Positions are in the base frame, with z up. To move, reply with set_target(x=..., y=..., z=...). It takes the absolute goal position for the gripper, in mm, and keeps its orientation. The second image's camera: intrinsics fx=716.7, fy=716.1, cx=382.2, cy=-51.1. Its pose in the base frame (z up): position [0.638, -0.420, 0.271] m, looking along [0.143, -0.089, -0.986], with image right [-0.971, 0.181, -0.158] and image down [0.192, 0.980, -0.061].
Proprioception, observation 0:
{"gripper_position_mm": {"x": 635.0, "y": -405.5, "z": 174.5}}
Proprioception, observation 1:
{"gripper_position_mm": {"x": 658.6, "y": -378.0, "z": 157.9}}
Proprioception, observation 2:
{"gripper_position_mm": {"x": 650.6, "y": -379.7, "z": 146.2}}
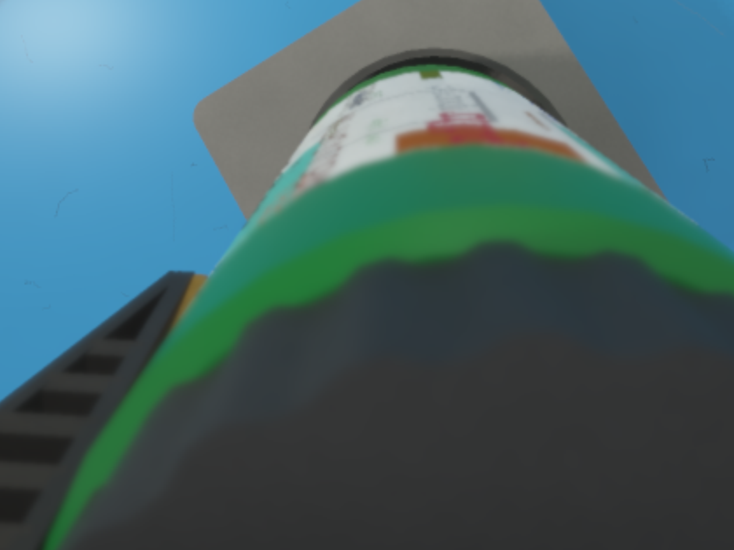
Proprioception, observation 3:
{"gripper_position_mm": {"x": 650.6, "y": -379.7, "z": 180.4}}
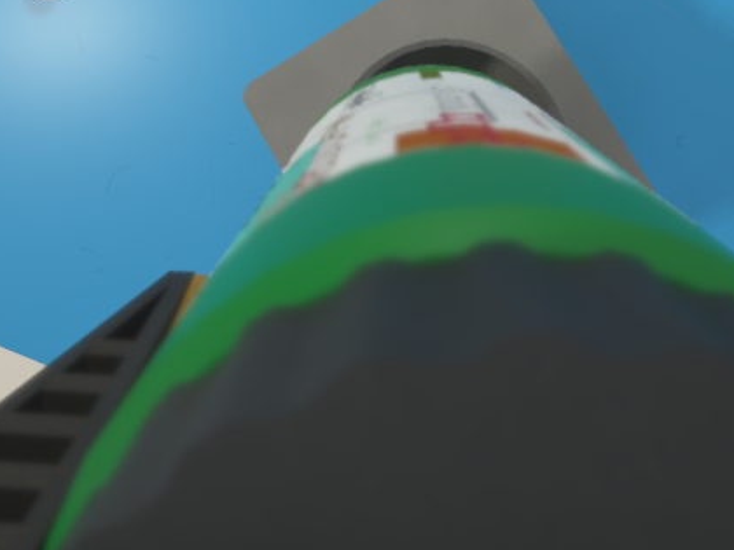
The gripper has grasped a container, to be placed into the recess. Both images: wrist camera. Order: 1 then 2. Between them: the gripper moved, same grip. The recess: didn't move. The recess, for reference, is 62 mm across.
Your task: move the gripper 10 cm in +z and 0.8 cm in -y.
set_target(x=650.6, y=-387.7, z=280.4)
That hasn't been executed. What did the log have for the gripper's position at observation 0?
{"x": 635.0, "y": -405.5, "z": 174.5}
